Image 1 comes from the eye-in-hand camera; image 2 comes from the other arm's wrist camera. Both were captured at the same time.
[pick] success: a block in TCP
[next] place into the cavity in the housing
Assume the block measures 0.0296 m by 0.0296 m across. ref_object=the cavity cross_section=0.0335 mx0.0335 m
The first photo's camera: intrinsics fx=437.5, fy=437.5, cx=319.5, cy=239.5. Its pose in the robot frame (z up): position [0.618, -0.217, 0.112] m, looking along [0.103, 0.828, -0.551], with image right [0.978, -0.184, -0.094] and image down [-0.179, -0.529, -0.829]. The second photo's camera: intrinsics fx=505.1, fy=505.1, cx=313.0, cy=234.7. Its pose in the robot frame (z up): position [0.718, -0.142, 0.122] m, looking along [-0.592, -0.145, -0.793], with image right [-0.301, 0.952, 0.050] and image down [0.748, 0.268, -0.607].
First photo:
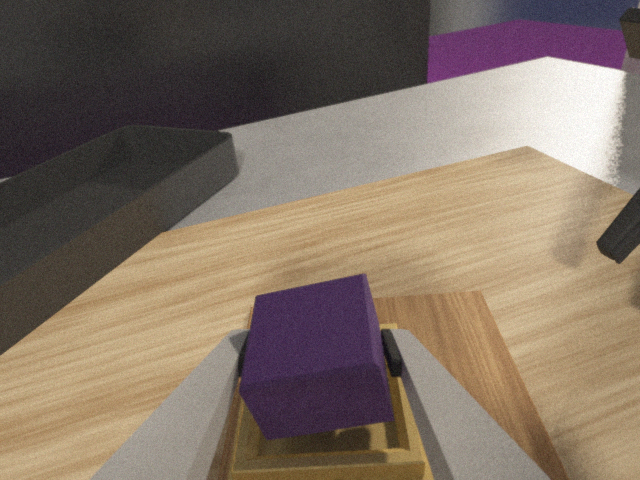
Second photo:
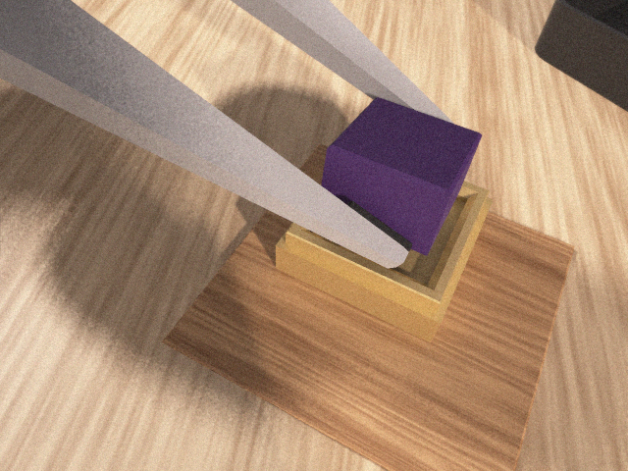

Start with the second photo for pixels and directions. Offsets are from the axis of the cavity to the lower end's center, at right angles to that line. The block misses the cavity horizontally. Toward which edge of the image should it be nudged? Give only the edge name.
right
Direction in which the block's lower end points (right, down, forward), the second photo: [-0.11, 0.72, 0.69]
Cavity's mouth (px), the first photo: (325, 386)
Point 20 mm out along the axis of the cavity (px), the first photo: (318, 331)
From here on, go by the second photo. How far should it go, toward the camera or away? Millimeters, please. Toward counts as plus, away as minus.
-1.0 mm
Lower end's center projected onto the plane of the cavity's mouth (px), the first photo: (330, 388)
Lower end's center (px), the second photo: (391, 202)
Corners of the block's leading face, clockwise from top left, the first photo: (280, 346), (376, 328), (390, 420), (272, 438)
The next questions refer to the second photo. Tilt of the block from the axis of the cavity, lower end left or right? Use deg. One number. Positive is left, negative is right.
1
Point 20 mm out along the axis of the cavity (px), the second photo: (407, 156)
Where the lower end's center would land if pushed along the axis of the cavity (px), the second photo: (388, 211)
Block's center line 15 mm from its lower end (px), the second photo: (404, 156)
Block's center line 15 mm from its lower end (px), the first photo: (313, 339)
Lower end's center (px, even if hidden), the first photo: (329, 378)
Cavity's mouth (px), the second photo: (392, 210)
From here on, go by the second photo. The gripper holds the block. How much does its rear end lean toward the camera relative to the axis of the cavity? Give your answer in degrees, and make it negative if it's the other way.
-9
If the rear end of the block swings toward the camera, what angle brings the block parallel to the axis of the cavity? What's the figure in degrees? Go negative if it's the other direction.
9
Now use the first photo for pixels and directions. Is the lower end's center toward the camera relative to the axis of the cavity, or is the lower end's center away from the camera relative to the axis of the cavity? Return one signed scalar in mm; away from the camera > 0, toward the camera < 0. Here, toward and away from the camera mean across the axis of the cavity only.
-0.9
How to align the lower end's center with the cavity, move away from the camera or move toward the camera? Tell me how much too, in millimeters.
Away, 0.9 mm
